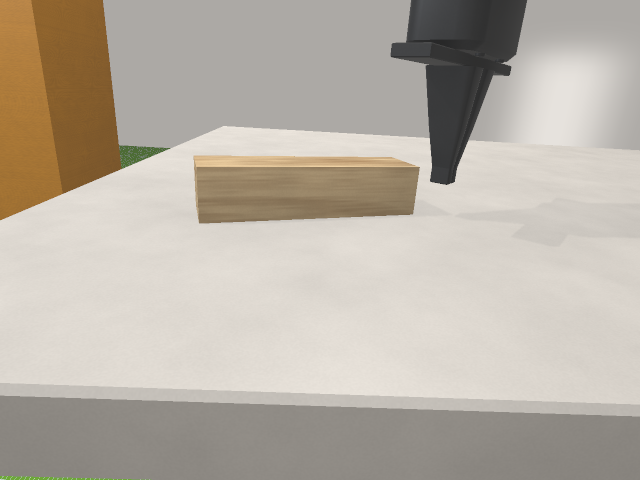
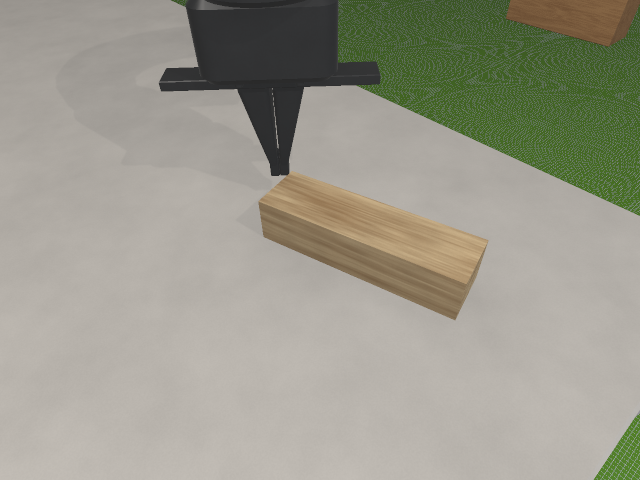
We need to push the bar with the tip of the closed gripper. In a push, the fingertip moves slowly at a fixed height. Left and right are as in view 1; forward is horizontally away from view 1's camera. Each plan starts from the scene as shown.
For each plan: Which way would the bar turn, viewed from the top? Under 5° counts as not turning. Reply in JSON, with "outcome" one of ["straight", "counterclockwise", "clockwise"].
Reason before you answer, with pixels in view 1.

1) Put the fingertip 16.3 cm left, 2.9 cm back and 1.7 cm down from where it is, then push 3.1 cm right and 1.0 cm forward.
Center of mass: (307, 186)
Path: (158, 207) to (218, 205)
The line of the push goes through the center of mass.
That leaves almost no lever to turn it.
Answer: {"outcome": "straight"}

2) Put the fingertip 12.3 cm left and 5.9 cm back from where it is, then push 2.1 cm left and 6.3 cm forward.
Center of mass: (307, 186)
Path: (216, 194) to (206, 167)
Looking along the push, its line passes 5.7 cm left of the center of mass.
Pushing on the left turns it clockwise.
Answer: {"outcome": "clockwise"}
